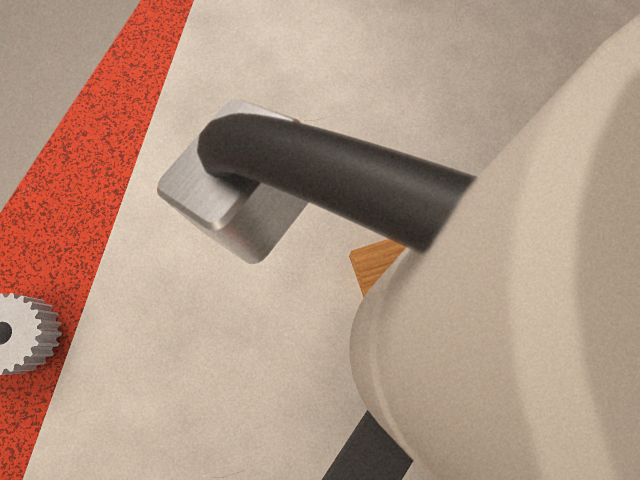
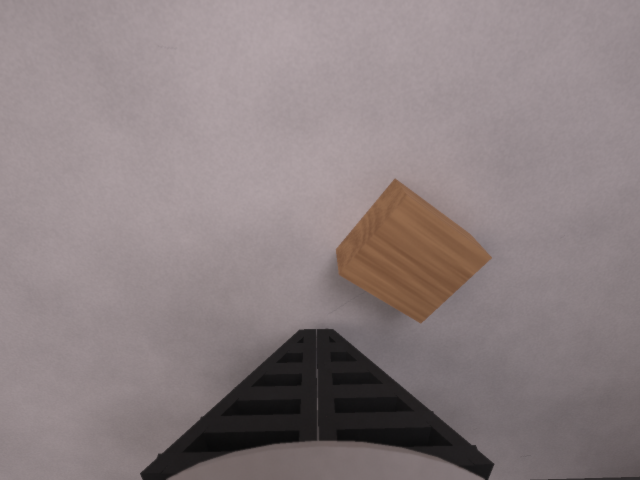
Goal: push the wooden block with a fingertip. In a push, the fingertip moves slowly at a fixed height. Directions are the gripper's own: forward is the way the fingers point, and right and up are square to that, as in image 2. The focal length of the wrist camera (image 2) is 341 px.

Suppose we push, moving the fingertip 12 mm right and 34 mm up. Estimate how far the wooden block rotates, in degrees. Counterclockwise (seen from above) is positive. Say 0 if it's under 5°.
-44

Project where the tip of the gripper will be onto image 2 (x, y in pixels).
(363, 248)

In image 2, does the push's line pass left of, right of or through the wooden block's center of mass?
Left of it

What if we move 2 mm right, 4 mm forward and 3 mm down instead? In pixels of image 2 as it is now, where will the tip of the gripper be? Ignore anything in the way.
(323, 345)

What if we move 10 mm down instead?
(316, 371)
